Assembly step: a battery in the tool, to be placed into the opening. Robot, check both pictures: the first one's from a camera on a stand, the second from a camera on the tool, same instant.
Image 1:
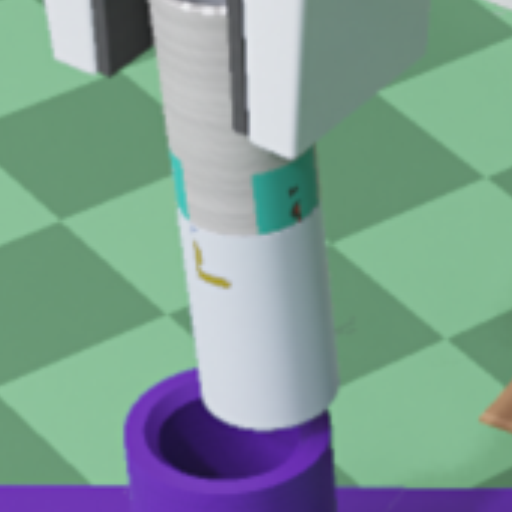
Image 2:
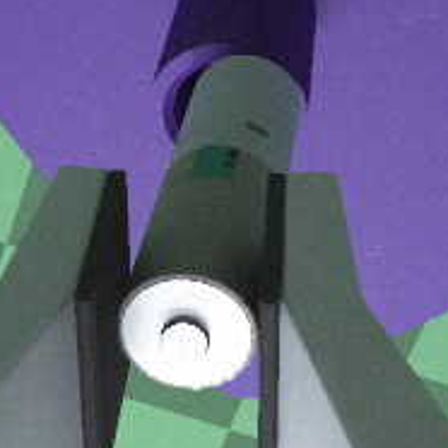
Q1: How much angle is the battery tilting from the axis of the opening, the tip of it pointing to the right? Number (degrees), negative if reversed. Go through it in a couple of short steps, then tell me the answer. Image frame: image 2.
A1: Tip at [247, 102]
50 mm back along its center line: [186, 334]
If it were straight, that would be at [207, 335]
The difference has a component of 21.1 px to the left
At about 10.12 px/mm, that's 21.1 / 10.12 = 2.1 mm
Its tail end leans asin(2.1 / 50) = 2° that way, so its tip points to the right
Final answer: +2

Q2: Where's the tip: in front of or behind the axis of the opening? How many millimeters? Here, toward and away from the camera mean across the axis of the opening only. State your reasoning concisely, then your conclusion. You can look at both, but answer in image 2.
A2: Image 2: tip at [247, 102], opening at [227, 115]
Image 1: tip at [271, 389], opening at [227, 427]
Let g be the gap along the axis, d the offset away from image 2's camera, and s the offset to the right in image 2
s ≈ 2.3 mm
In image 2 it looks -2.2 mm out along the axis: 0.48 g + 0.88 d - 0.01 s = -2.2
In image 1 it looks 3.6 mm out along the axis: 0.78 g - 0.41 d - 0.48 s = 3.6
Solving: g = 3.7 mm, d = -4.5 mm
Final answer: in front, 4.5 mm
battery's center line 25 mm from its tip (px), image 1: [248, 190]
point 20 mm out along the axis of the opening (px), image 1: [214, 273]
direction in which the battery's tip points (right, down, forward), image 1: [-0.02, 0.74, 0.68]
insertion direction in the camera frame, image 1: [-0.06, 0.72, 0.69]
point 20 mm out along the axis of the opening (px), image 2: [212, 192]
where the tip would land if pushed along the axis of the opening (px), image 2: [249, 90]
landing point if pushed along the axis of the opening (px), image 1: [273, 416]

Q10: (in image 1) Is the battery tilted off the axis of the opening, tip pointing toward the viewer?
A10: yes
